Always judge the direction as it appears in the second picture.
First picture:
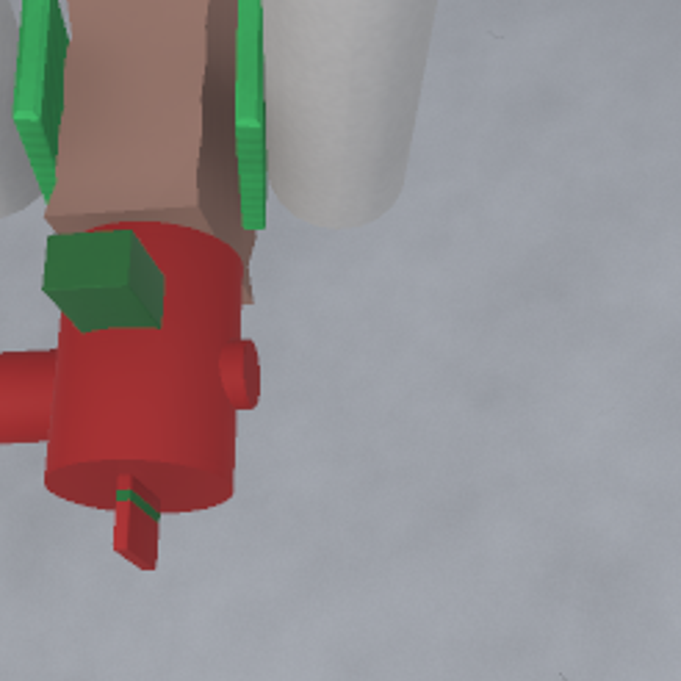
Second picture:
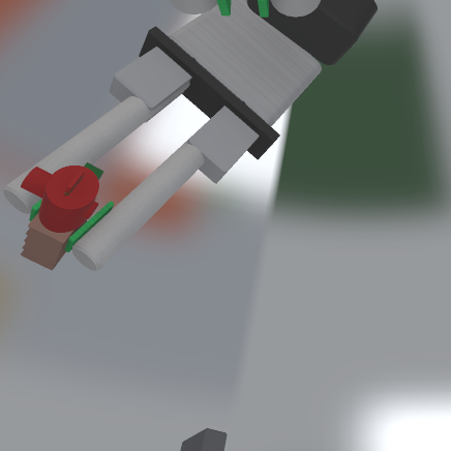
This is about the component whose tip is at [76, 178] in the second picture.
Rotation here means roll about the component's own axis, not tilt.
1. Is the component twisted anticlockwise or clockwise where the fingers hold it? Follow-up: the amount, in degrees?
anticlockwise, 12°
